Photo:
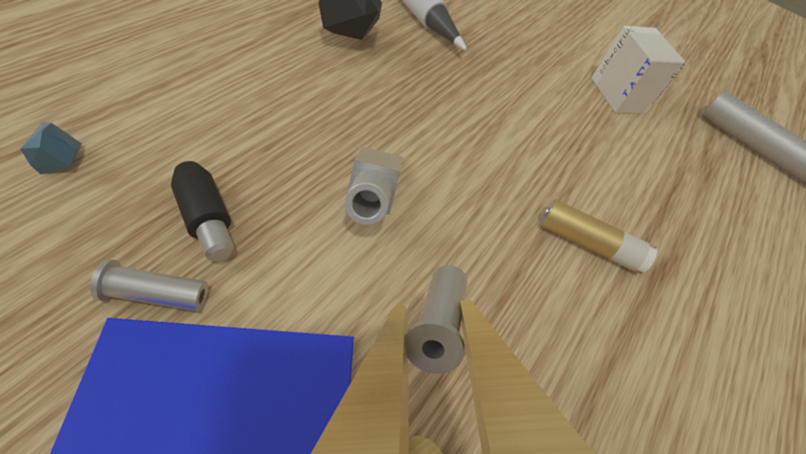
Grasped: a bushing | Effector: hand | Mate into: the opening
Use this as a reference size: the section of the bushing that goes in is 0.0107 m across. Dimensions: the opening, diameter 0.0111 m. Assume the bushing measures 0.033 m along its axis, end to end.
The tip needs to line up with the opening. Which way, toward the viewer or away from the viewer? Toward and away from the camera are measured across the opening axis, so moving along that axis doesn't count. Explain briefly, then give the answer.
Tip at (449, 280), opening at (366, 204)
Gap along the axis ≈ 42.0 mm
Pushed straight in, it lands at (441, 233)
Its miss has a component of 23.5 px away from the viewer
Scale that way ≈ 2.45 px/mm
Offset = 23.5 / 2.45 = 9.6 mm
=> Toward
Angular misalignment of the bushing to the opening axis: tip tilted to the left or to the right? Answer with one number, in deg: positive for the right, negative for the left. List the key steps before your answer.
Tip at (449, 280)
30 mm back along its center line: (435, 341)
If it were straight, that would be at (459, 336)
The difference has a component of 22.8 px to the left
At about 4.15 px/mm, that's 22.8 / 4.15 = 5.5 mm
Its tail end leans asin(5.5 / 30) = 11° that way, so its tip points to the right
=> 11
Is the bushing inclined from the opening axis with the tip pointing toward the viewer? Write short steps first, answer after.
If it were straight, the bushing would be seen about 26° from end-on
It's seen about 30° from end-on
Its tail end leans 30 - 26 = 4° away from the viewer, so its tip points toward the viewer
=> Yes
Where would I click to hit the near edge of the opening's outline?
(366, 190)
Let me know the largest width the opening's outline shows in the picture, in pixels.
29
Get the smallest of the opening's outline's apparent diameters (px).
27
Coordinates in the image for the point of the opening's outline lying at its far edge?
(365, 218)
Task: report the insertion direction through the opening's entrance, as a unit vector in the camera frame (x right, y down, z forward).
[0.02, -0.33, 0.94]
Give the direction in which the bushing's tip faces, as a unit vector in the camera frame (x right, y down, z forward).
[0.21, -0.38, 0.90]
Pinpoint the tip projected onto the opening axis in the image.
(351, 244)
